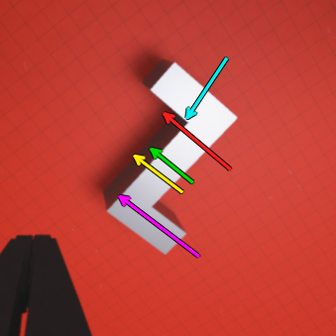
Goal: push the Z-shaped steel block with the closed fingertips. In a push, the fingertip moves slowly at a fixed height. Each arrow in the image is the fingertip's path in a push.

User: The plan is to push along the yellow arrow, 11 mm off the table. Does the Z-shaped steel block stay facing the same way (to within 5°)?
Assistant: No.
